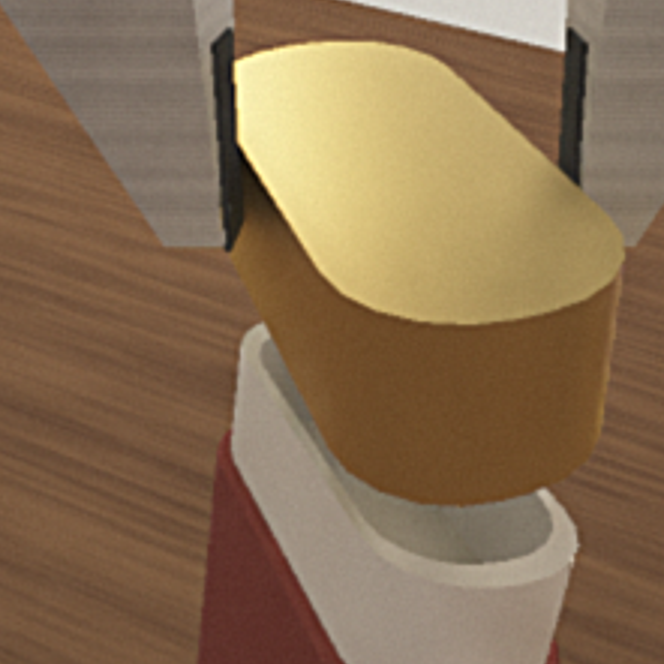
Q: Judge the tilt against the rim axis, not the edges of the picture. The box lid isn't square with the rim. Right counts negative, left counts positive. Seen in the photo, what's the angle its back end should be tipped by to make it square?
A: -8°
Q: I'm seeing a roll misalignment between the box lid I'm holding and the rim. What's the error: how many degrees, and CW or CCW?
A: 2° CW
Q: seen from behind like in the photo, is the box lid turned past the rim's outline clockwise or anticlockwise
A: clockwise
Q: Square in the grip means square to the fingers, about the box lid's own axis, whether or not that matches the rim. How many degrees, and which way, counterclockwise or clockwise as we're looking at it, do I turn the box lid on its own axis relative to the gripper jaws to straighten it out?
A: 21 degrees clockwise
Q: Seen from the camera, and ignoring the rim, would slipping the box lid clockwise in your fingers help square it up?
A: Yes
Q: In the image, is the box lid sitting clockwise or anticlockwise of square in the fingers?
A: anticlockwise
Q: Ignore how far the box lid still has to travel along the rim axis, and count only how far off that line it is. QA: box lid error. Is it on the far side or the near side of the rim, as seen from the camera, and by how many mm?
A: Far side, 3 mm
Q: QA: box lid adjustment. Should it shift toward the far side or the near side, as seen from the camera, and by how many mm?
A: Near side, 3 mm
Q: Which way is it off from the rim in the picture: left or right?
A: Left
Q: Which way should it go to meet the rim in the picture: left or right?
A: Right
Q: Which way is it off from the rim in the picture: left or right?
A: Left
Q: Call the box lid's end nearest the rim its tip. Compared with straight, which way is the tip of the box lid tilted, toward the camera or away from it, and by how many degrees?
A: Away from the camera, 10°
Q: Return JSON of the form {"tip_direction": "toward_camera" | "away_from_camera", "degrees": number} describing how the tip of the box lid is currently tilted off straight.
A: {"tip_direction": "away_from_camera", "degrees": 10}
